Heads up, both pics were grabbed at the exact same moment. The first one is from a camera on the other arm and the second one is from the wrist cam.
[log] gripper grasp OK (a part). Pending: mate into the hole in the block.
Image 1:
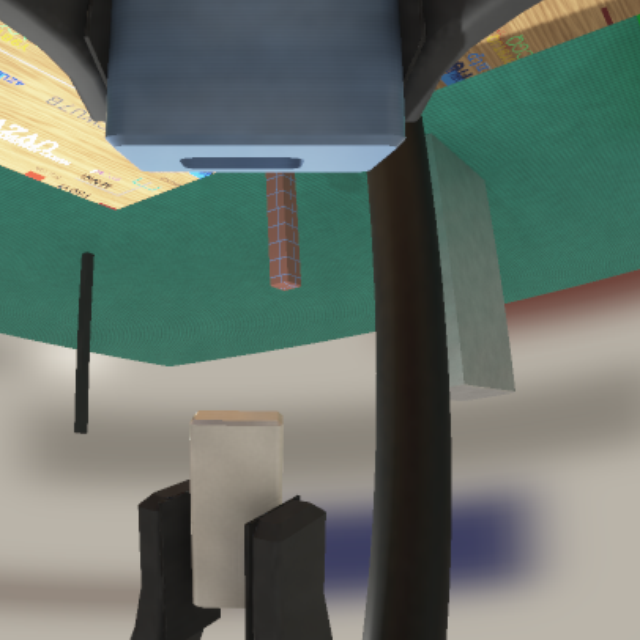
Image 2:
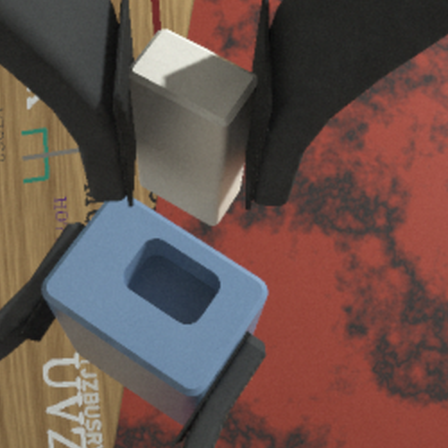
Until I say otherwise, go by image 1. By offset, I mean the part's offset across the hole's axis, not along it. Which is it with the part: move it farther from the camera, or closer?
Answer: Move it closer to the camera, 4.9 mm.
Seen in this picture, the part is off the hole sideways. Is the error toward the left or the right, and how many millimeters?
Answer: Toward the left, 0.8 mm
